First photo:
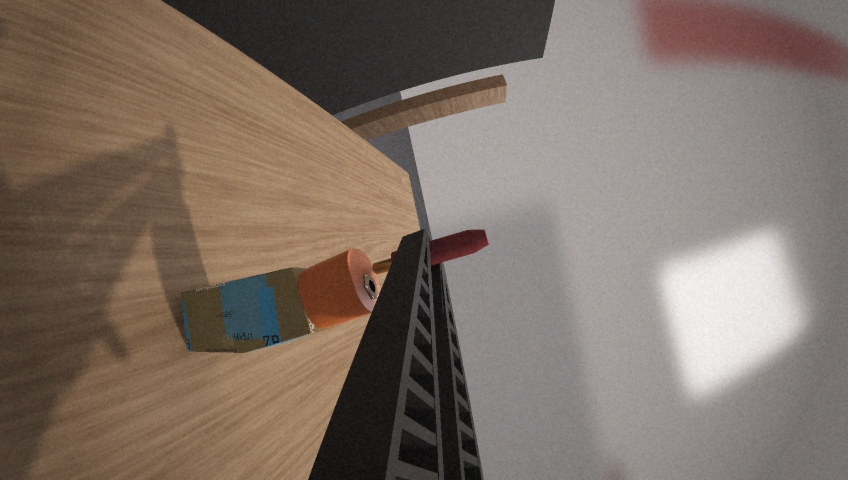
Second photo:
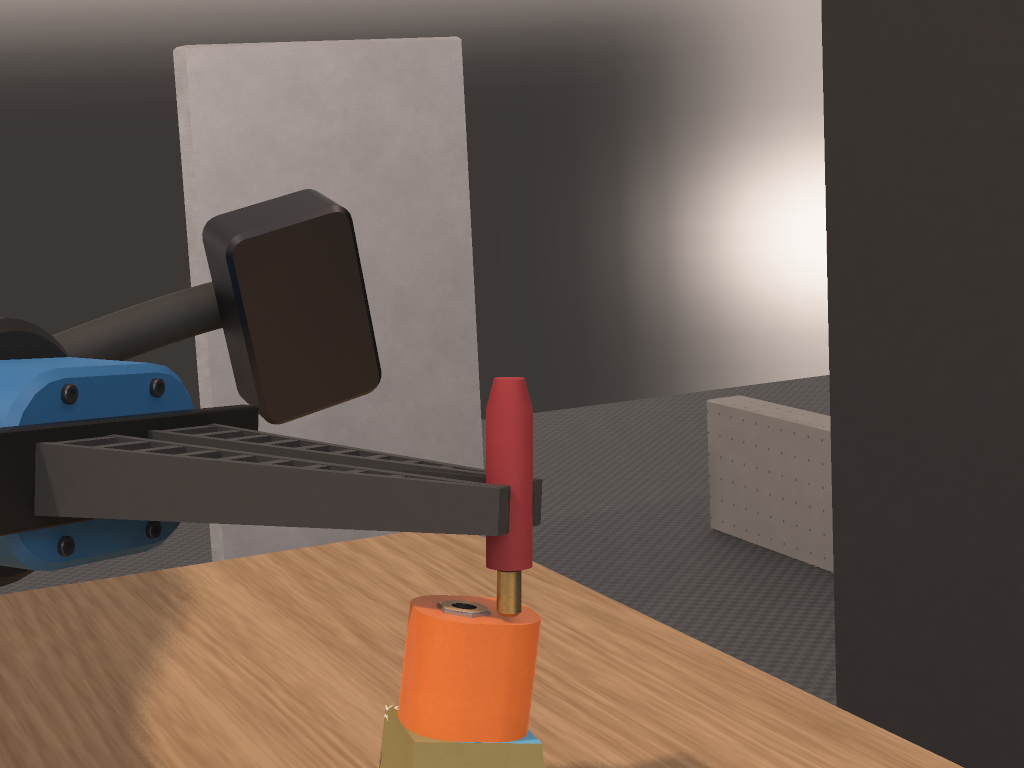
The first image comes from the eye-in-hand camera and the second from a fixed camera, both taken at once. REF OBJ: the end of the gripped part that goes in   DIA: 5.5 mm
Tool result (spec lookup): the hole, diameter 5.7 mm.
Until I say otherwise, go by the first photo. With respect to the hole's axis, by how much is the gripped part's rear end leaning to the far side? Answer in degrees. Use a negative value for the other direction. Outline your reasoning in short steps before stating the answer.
If it were straight, the gripped part would be seen about 69° from end-on
It's seen about 66° from end-on
Its rear end leans 69 - 66 = 3° to the near side, so its tip points to the far side
Final answer: -3
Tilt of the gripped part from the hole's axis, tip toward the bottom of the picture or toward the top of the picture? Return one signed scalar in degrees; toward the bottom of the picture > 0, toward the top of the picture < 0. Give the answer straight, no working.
-6
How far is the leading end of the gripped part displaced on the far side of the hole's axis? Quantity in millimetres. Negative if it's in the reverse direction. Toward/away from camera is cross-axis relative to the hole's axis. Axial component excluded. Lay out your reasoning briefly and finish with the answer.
The first photo: tip at [374, 269], hole at [372, 286]
The second photo: tip at [509, 614], hole at [464, 606]
Let g be the gap along the axis, d the offset away from the first photo's camera, and s the offset downward in the first photo
s ≈ -6.7 mm
In the first photo it looks 3.8 mm out along the axis: 0.92 g + 0.39 d + 0.01 s = 3.8
In the second photo it looks -0.8 mm out along the axis: 0.97 g - 0.2 d - 0.1 s = -0.8
Solving: g = 0.4 mm, d = 9.1 mm
Final answer: 9.1
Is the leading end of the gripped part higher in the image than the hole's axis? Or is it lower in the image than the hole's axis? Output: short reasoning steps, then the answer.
Tip at [374, 269], hole at [372, 286]
Gap along the axis ≈ 0.4 mm
Pushed straight in, it lands at [373, 269]
Its miss has a component of 15.1 px toward the top of the picture
Scale that way ≈ 2.24 px/mm
Offset = 15.1 / 2.24 = 6.7 mm
Final answer: Higher
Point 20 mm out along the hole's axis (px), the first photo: [413, 270]
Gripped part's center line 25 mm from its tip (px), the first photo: [425, 254]
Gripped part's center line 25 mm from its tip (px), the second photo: [509, 503]
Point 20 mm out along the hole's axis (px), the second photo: [474, 518]
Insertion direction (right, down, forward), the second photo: [-0.11, 0.99, 0.10]
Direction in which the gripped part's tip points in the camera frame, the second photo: [0.00, 0.99, 0.10]
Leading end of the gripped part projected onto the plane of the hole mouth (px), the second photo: [508, 616]
